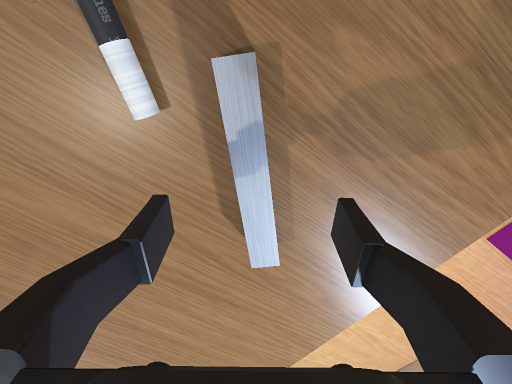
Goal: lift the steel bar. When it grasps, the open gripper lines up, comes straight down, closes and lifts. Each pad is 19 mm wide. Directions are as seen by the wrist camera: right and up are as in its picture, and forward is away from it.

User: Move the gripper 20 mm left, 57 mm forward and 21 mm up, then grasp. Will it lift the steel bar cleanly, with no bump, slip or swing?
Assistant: Yes
